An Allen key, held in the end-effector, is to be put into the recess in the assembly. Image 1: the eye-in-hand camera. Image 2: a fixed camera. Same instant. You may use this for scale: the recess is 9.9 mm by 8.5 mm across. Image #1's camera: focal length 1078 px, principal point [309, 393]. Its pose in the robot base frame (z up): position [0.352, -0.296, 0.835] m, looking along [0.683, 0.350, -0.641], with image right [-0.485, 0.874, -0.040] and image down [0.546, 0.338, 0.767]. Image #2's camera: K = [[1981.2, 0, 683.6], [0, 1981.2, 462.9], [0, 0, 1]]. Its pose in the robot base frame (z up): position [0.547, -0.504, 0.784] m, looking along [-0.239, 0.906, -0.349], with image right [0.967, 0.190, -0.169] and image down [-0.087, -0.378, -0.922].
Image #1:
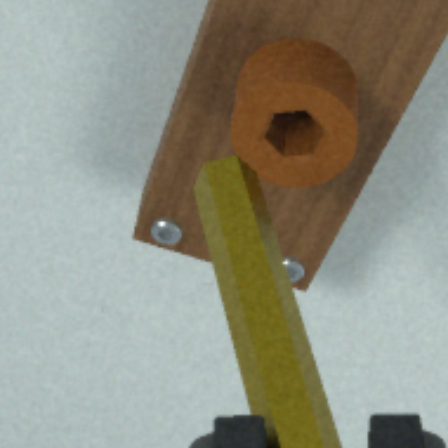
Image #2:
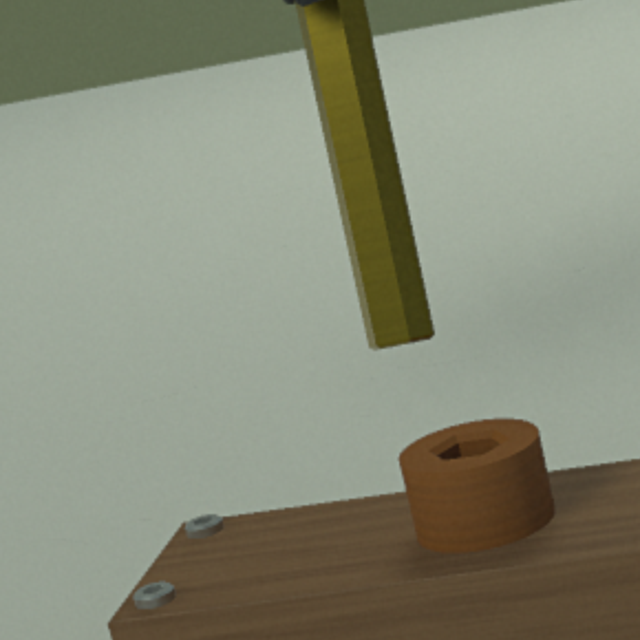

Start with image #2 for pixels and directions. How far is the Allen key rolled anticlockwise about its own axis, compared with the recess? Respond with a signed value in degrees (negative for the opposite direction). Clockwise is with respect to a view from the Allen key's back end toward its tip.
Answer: -3
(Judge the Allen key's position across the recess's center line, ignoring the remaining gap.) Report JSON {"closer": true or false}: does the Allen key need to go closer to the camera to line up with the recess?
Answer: {"closer": false}
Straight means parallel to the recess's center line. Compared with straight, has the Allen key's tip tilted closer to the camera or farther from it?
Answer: Closer to the camera.
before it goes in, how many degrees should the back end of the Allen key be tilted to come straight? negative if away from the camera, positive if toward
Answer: +16°
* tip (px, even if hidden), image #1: [224, 177]
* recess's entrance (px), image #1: [294, 137]
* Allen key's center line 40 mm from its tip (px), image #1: [284, 392]
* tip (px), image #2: [402, 344]
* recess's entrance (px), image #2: [468, 444]
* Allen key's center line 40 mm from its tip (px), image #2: [340, 50]
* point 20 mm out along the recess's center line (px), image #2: [439, 312]
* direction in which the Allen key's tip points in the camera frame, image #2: [0.20, 0.98, 0.08]
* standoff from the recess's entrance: 19.3 mm
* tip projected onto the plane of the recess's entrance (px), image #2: [433, 476]
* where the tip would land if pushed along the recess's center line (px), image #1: [235, 99]
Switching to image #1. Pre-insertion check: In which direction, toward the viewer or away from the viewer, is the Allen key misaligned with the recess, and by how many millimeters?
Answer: Toward the viewer, 5.9 mm
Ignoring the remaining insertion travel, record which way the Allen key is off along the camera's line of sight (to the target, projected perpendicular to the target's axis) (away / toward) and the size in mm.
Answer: Toward, 5.9 mm
